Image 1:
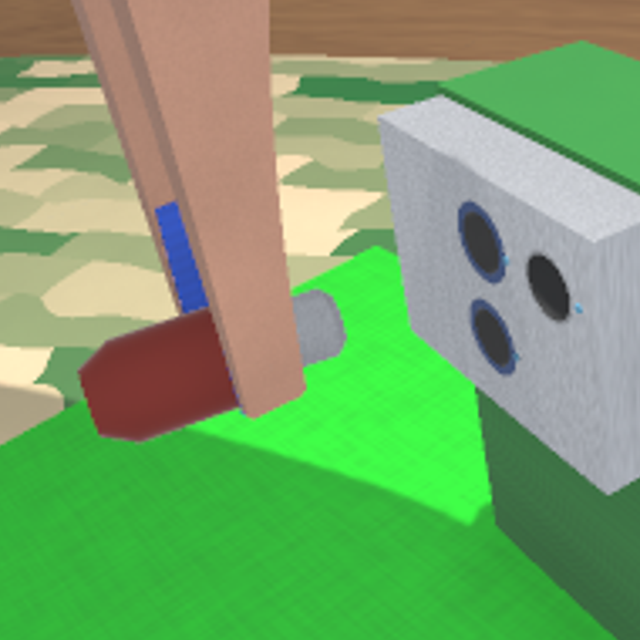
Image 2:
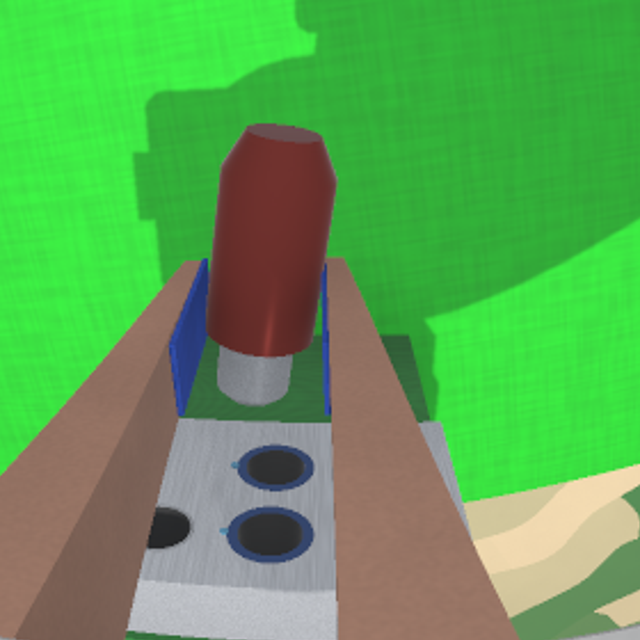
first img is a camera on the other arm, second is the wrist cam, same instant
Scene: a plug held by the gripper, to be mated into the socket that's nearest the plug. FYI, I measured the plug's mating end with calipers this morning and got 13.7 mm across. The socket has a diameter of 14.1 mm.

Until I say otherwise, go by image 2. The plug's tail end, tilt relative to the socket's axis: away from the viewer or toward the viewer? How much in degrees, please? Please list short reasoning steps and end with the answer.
If it were straight, the plug would be seen about 58° from end-on
It's seen about 57° from end-on
Its tail end leans 58 - 57 = 1° toward the viewer, so its tip points away from the viewer
Answer: 1° toward

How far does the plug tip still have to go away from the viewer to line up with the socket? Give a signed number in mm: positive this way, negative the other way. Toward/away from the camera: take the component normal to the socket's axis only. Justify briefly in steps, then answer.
Image 2: tip at (251, 392), socket at (270, 533)
Image 1: tip at (337, 318), socket at (481, 242)
Let g be the gap along the axis, d the offset away from image 2's camera, and s the offset to the right in image 2
s ≈ -3.1 mm
In image 2 it looks 27.6 mm out along the axis: 0.73 g + 0.69 d + 0.01 s = 27.6
In image 1 it looks 3.1 mm across the axis (down is positive): 0.89 d - 0.46 s = 3.1
Solving: g = 36.1 mm, d = 1.9 mm
Answer: -1.9

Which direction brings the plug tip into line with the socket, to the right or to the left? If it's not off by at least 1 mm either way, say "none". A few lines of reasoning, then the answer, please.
Tip at (251, 392), socket at (270, 533)
Gap along the axis ≈ 36.1 mm
Pushed straight in, it lands at (255, 528)
Its miss has a component of 14.6 px to the left
Scale that way ≈ 4.66 px/mm
Offset = 14.6 / 4.66 = 3.1 mm
Answer: Right

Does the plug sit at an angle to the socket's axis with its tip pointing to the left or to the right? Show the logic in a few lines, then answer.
Tip at (251, 392)
50 mm back along its center line: (283, 140)
If it were straight, that would be at (247, 137)
The difference has a component of 36.3 px to the right
At about 5.9 px/mm, that's 36.3 / 5.9 = 6.2 mm
Its tail end leans asin(6.2 / 50) = 7° that way, so its tip points to the left
Answer: Left
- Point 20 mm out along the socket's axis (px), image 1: (399, 276)
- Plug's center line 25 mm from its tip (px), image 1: (217, 359)
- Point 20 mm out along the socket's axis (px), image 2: (268, 463)
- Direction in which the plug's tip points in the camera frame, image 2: [-0.13, 0.97, 0.21]
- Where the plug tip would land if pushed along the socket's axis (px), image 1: (490, 255)
